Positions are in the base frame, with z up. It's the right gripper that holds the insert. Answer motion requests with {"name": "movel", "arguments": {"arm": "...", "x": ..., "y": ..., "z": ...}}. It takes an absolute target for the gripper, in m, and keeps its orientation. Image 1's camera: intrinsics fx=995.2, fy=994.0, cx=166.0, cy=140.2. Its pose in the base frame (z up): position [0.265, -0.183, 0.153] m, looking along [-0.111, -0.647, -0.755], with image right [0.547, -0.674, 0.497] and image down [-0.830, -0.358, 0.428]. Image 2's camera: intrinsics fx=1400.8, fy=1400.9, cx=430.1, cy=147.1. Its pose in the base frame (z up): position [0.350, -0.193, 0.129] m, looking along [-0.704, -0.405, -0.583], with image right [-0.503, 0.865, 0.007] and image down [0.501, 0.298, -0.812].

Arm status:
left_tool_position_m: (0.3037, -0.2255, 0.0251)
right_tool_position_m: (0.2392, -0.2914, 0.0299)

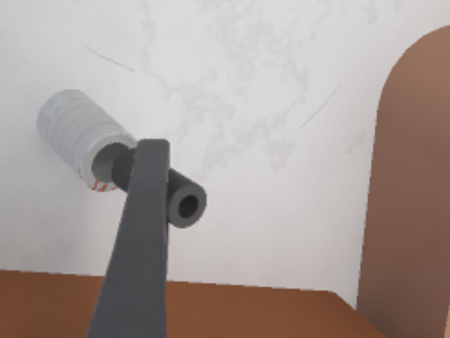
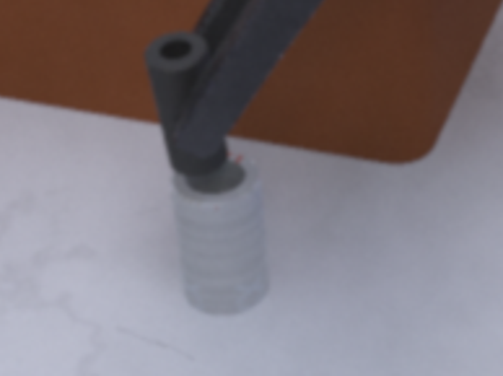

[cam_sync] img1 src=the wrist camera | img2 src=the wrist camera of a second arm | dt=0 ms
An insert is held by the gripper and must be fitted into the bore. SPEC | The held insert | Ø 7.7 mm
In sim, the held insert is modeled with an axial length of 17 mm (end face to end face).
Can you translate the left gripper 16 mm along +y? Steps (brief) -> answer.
Now at (0.3037, -0.2255, 0.0251)
Move by (0.0000, 0.0160, 0.0000)
x: 0.3037 + 0.0000 = 0.3037
y: -0.2255 + 0.0160 = -0.2095
z: 0.0251 + 0.0000 = 0.0251
Final answer: {"name": "movel", "arguments": {"arm": "left", "x": 0.3037, "y": -0.2095, "z": 0.0251}}

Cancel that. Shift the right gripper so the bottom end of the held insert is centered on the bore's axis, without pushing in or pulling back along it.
{"name": "movel", "arguments": {"arm": "right", "x": 0.2380, "y": -0.2900, "z": 0.0299}}
